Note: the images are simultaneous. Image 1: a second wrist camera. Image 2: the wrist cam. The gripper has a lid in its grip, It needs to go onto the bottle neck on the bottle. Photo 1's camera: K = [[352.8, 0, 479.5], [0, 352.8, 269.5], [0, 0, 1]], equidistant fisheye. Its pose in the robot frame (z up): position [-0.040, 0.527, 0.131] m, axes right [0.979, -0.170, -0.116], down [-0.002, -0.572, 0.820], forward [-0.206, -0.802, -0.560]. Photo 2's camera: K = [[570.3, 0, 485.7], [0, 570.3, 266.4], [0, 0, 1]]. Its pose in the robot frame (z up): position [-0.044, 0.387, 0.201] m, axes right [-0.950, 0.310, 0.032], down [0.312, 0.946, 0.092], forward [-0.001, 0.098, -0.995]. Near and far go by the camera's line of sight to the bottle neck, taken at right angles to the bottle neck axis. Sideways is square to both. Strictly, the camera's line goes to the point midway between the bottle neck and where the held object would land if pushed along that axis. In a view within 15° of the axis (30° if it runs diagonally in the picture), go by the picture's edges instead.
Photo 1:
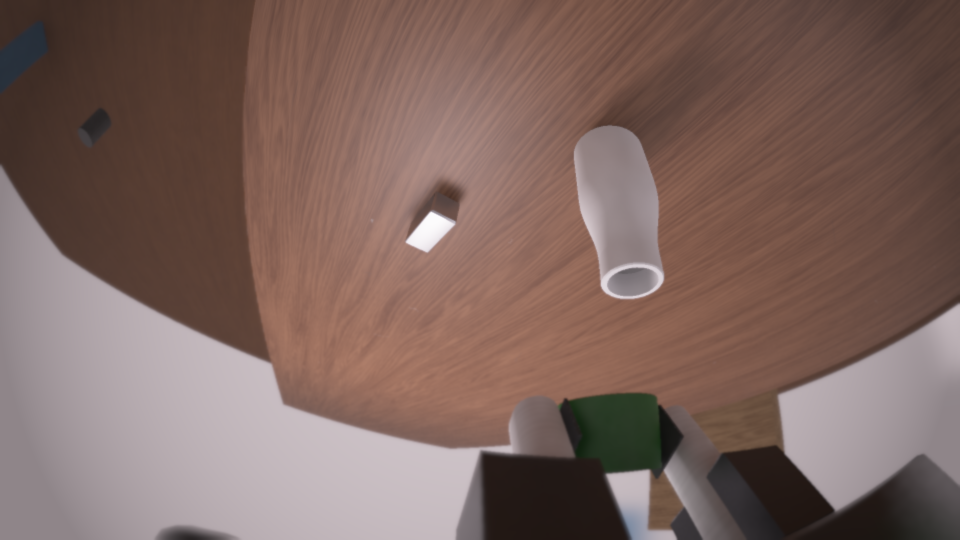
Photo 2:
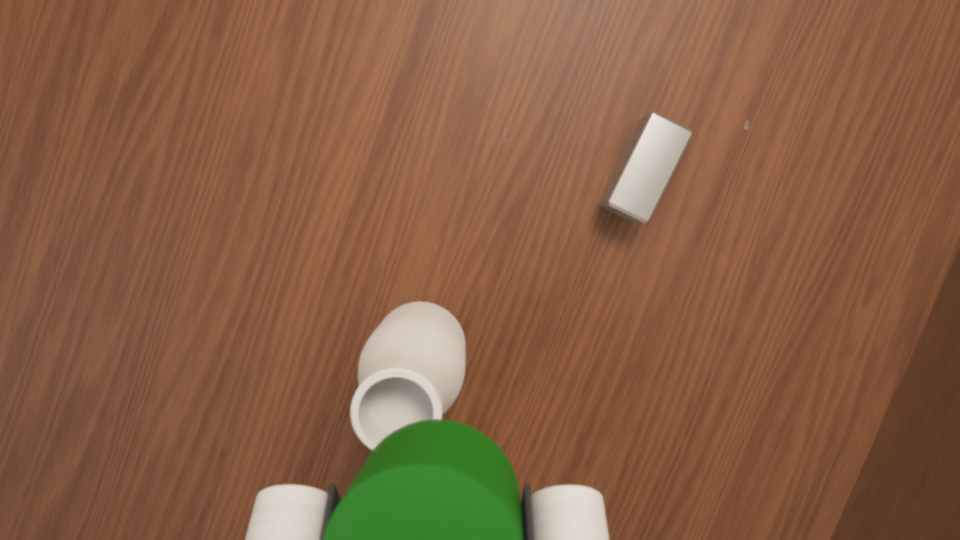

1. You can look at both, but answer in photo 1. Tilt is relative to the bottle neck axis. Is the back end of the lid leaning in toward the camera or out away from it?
away

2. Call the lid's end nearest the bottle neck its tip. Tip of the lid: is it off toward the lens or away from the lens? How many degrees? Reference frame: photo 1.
Toward the lens, 3.8°

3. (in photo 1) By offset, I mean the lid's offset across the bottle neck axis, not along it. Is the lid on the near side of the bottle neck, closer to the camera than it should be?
Yes

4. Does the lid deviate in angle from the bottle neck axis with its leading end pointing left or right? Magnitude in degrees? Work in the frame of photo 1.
2.0° left

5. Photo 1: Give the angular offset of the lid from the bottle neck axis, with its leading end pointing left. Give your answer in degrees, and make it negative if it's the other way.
2.0
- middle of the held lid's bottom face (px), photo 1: (607, 403)
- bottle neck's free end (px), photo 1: (632, 282)
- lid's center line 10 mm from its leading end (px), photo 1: (608, 439)
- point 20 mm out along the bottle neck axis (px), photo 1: (639, 337)
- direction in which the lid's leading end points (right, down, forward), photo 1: [0.06, -0.85, 0.52]
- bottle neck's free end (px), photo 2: (396, 413)
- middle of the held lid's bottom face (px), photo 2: (438, 499)
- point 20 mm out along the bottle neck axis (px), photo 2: (383, 447)
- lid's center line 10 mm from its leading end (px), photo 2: (430, 529)
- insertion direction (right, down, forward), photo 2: [-0.03, -0.09, 1.00]
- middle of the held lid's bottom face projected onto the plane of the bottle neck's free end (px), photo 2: (447, 413)
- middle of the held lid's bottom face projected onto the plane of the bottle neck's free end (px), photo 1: (600, 276)

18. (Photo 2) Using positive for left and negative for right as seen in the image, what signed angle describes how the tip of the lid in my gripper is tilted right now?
-4.1°

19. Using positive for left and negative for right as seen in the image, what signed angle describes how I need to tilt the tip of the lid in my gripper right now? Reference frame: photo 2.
4.1°
